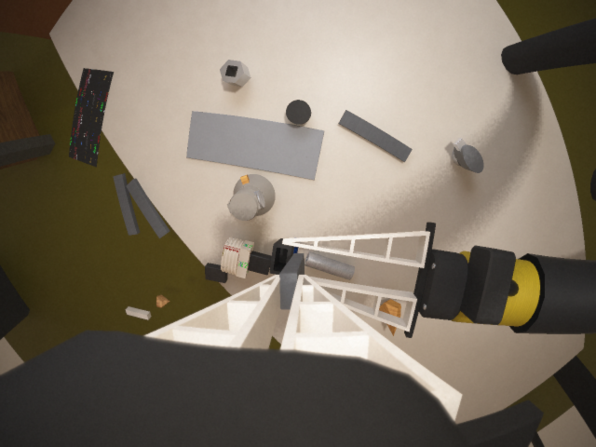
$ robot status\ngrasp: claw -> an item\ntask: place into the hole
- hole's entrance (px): (280, 259)
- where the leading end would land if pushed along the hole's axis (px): (299, 264)
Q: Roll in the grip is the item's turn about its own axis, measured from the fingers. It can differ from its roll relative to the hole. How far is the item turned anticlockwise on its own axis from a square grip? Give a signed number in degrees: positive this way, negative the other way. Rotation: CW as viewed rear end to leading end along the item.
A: 0
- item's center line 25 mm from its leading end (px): (297, 269)
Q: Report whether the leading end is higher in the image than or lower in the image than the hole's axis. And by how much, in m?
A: 0.004 m lower
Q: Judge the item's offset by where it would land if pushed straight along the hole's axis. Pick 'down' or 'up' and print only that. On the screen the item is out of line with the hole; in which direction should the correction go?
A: up
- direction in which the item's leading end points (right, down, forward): [0.03, 0.01, 1.00]
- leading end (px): (299, 264)
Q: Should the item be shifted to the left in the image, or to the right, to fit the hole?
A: It should be shifted to the left.
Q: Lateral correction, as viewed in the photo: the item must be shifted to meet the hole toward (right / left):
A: Left
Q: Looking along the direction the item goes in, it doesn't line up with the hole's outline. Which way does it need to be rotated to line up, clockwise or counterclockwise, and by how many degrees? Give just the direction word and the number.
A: clockwise 9
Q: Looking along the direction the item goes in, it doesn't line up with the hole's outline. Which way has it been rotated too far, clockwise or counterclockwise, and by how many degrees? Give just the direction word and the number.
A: counterclockwise 9
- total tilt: 2 degrees
